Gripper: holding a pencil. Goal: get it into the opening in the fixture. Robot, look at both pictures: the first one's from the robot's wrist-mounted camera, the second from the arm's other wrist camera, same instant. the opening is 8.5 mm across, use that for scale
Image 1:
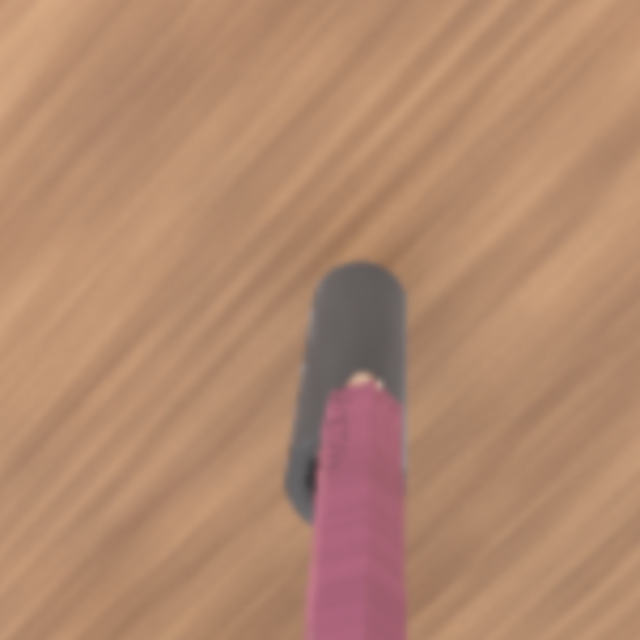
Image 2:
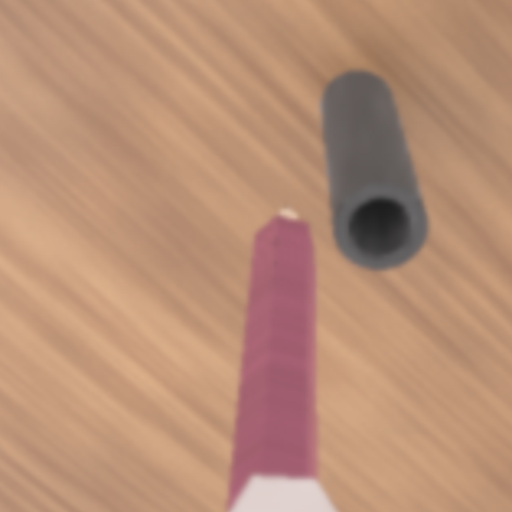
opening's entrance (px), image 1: [345, 484]
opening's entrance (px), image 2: [381, 228]
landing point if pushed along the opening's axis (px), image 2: [286, 209]
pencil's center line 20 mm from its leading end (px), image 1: [360, 462]
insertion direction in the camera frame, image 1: [0.02, -0.38, 0.93]
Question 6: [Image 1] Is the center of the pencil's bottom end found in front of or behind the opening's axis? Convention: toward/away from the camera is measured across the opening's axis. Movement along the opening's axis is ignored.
in front
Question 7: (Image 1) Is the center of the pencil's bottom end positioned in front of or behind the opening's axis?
in front
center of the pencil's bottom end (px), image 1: [364, 375]
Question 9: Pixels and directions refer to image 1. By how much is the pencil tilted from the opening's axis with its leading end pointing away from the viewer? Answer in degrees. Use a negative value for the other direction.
1
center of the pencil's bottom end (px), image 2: [286, 210]
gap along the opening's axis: 0 mm
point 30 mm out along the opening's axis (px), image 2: [402, 342]
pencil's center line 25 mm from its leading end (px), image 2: [282, 297]
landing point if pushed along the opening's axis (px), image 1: [364, 374]
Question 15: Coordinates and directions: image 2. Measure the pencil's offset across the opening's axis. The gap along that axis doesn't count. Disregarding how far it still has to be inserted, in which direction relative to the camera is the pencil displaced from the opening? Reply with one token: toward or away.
toward
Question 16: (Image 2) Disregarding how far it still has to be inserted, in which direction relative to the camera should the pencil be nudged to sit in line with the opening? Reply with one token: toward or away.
away
